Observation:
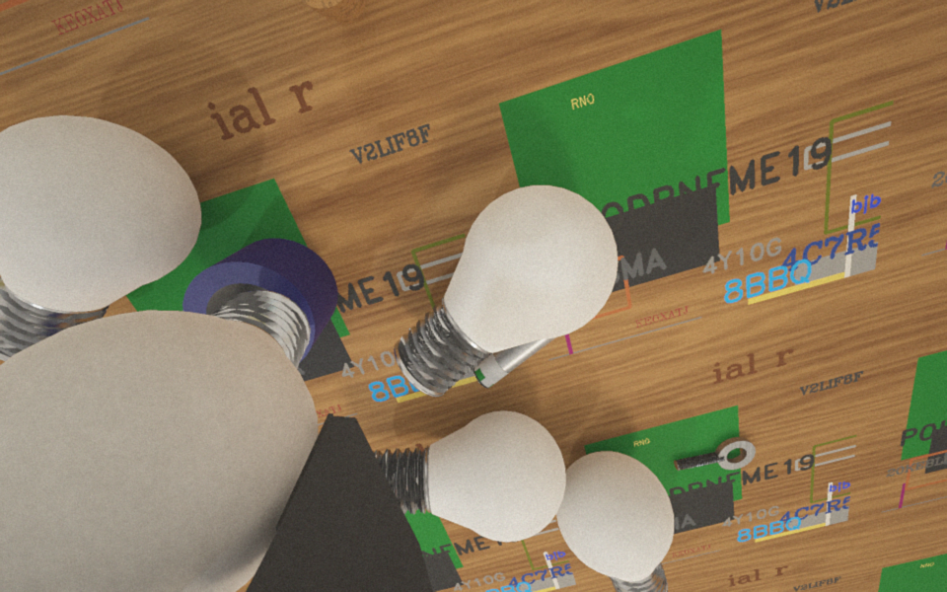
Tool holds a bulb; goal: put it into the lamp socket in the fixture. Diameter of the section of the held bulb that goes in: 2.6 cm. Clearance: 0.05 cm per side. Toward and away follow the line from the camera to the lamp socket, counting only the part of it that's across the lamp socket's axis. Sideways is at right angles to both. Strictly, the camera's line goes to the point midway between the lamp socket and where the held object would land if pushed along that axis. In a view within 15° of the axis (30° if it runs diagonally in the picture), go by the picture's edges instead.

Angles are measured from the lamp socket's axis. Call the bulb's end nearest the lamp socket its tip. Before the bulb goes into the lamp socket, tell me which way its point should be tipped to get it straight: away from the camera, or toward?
Toward

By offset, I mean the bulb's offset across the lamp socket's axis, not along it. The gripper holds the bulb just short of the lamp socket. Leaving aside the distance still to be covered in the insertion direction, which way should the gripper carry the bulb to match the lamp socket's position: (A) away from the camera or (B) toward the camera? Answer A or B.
A

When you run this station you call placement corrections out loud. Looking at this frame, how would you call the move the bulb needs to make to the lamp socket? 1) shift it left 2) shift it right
1

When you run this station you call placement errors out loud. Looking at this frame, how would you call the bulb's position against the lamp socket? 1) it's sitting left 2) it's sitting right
2
